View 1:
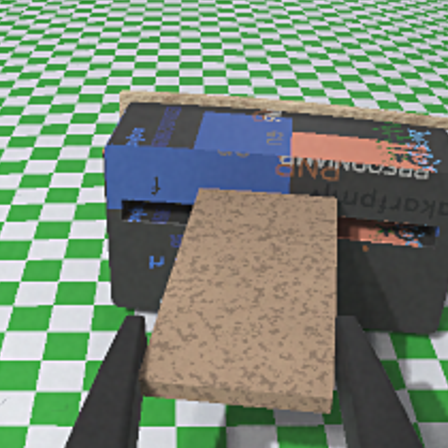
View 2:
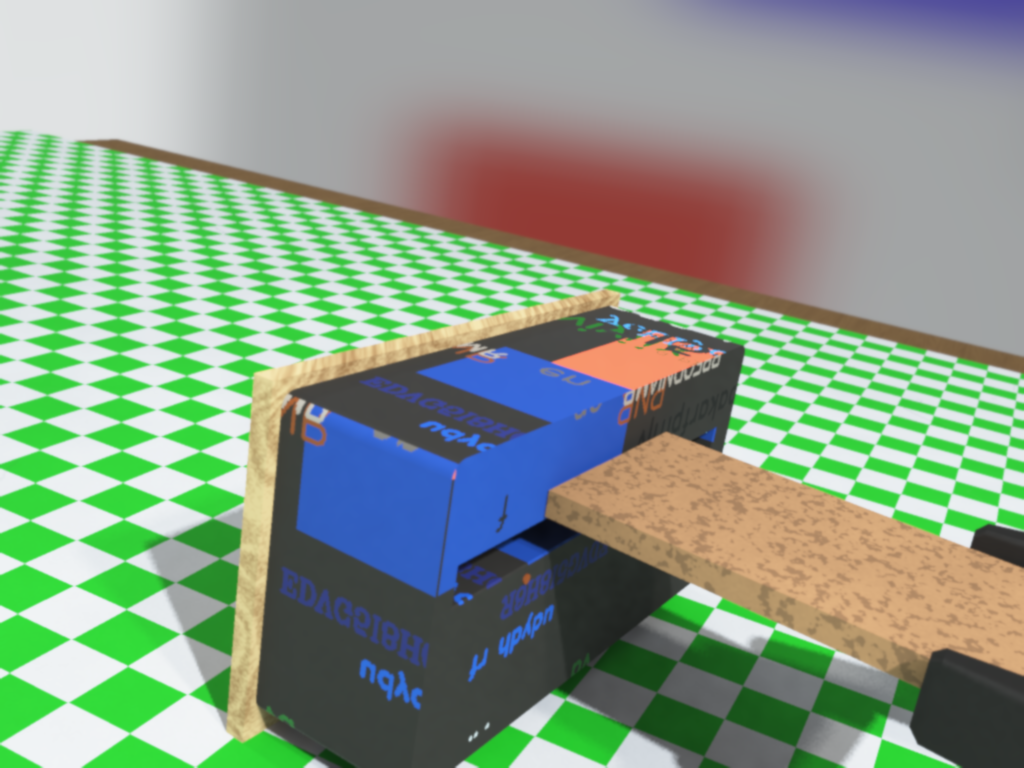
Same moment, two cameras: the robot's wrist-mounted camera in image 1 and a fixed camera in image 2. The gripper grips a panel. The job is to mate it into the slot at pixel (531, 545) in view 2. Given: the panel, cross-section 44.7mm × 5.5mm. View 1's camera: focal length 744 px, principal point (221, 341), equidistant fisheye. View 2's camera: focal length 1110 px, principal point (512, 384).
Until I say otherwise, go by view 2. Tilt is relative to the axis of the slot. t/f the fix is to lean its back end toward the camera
false

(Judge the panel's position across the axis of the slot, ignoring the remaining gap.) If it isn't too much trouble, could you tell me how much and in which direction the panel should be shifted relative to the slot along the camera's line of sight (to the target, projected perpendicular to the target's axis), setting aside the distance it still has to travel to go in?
18 mm toward the camera

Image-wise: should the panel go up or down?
Down

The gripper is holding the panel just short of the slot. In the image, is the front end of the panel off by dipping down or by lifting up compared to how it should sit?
up

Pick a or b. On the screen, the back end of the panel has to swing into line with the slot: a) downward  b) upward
b

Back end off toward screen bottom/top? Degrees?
Toward screen bottom, 2°

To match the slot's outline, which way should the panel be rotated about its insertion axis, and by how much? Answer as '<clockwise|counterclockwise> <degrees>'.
clockwise 2

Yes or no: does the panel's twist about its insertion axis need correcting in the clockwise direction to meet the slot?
Yes
